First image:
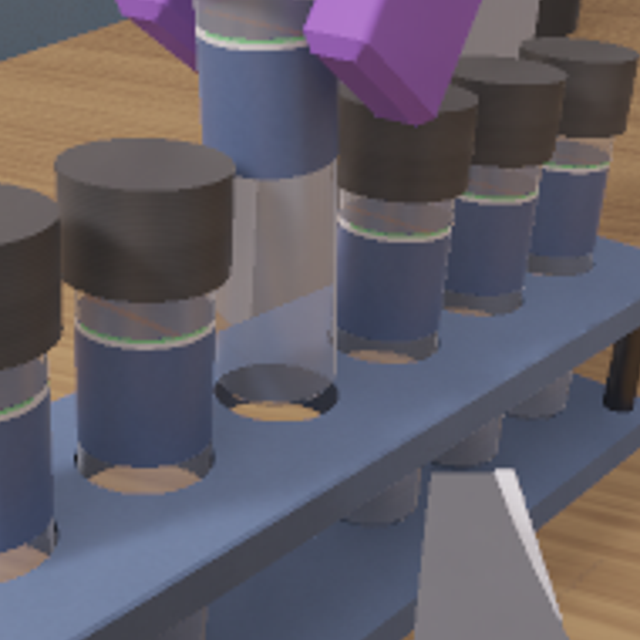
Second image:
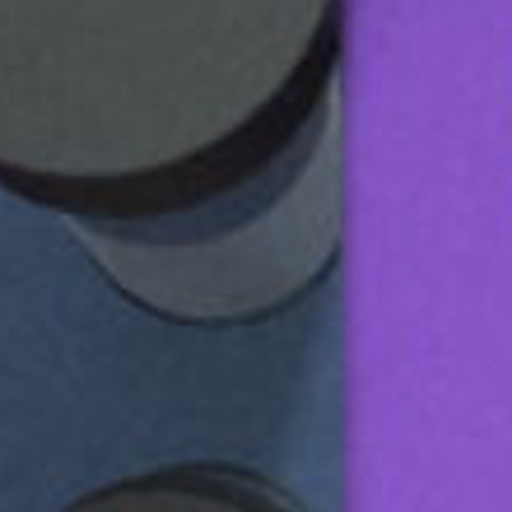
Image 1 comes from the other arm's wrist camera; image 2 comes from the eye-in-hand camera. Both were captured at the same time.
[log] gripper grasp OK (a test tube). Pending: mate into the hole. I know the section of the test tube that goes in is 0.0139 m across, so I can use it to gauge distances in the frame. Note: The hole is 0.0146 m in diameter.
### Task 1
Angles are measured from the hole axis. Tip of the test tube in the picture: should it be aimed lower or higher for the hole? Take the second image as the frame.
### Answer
higher
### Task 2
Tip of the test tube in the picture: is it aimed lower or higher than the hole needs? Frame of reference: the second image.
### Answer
lower
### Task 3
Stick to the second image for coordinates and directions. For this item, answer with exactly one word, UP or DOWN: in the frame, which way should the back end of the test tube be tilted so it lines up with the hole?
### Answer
DOWN
